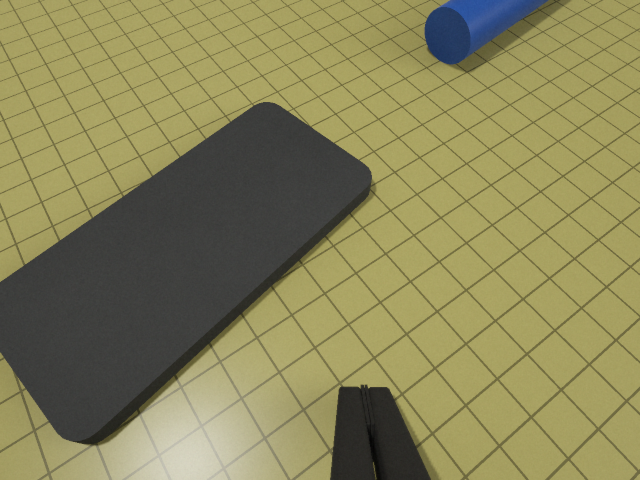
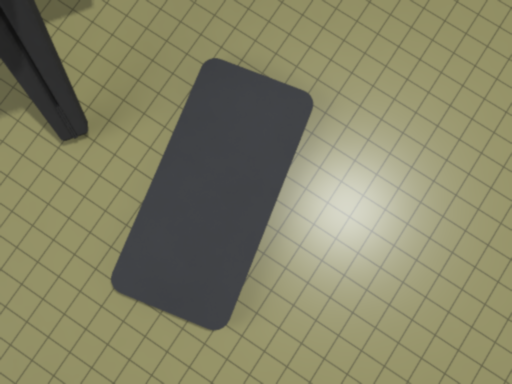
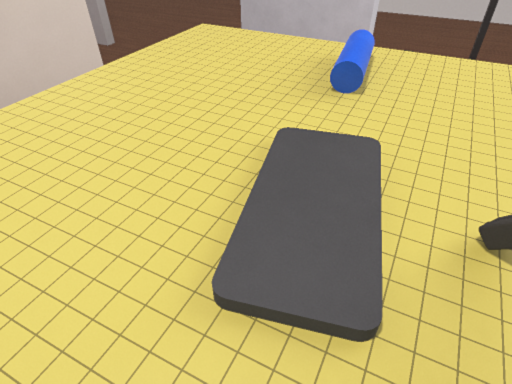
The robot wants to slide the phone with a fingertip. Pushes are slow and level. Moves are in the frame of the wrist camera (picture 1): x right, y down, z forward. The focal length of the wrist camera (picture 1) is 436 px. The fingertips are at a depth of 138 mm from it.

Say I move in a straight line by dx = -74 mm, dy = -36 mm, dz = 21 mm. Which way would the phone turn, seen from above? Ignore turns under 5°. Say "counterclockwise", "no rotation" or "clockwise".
clockwise

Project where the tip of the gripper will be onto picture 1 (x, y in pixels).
(156, 281)
